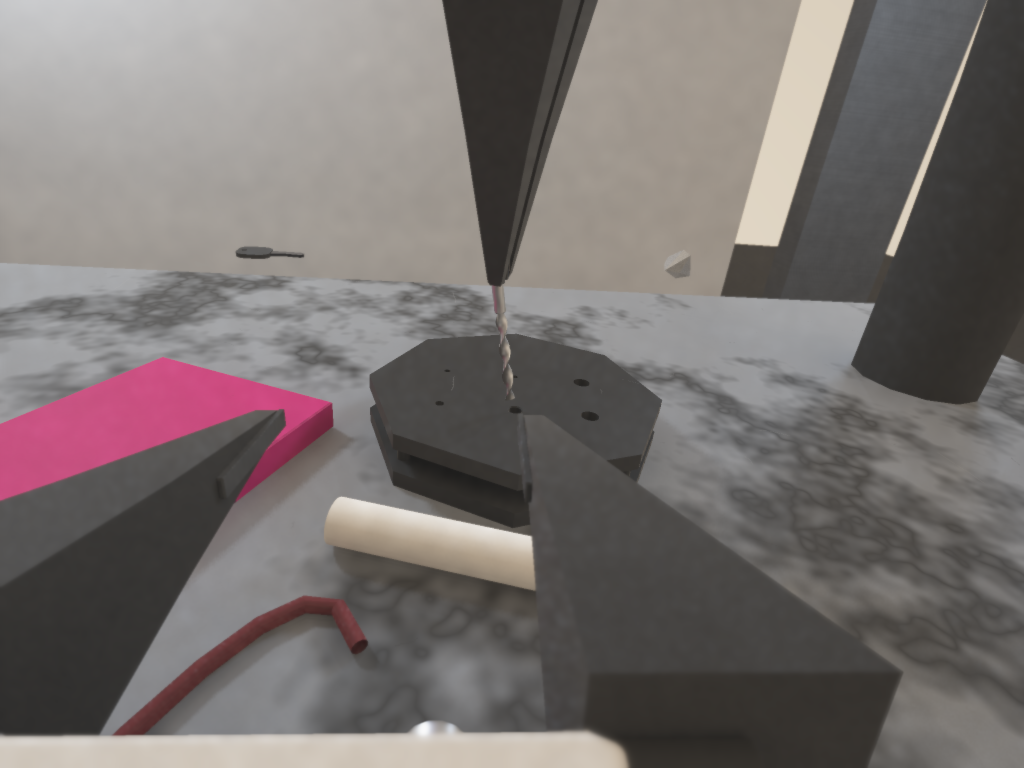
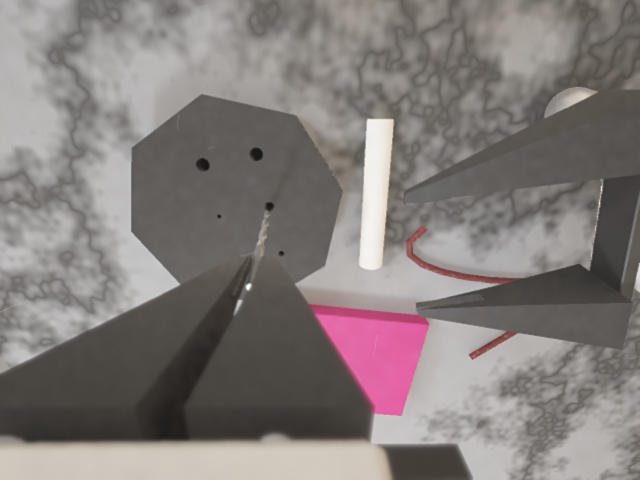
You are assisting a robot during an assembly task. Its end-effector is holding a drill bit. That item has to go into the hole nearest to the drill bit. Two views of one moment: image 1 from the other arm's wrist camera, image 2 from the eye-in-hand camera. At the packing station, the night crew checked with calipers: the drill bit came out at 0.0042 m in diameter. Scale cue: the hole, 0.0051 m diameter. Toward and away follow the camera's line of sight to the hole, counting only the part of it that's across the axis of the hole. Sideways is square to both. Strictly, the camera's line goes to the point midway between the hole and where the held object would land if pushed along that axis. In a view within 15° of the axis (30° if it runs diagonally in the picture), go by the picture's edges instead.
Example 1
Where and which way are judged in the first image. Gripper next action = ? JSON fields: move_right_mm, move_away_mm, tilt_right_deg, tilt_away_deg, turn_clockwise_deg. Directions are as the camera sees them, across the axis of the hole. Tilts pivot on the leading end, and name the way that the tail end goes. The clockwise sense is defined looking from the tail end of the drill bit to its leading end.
{"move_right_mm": 2.5, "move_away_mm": -0.6, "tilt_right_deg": 11, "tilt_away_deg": -2, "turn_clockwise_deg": 0}
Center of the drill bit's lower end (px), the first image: (509, 398)
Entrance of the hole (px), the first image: (515, 409)
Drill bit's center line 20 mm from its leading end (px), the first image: (504, 349)
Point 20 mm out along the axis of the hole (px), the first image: (520, 362)
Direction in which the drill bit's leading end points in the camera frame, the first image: [0.10, 0.91, 0.41]
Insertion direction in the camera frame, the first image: [-0.10, 0.89, 0.44]
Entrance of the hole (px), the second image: (269, 206)
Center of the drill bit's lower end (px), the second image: (268, 213)
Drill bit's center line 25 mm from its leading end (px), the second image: (262, 237)
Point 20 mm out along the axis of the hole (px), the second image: (265, 217)
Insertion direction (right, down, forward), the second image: [-0.04, -0.35, 0.93]
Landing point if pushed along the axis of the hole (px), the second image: (269, 211)
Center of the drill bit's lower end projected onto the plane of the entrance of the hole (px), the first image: (508, 408)
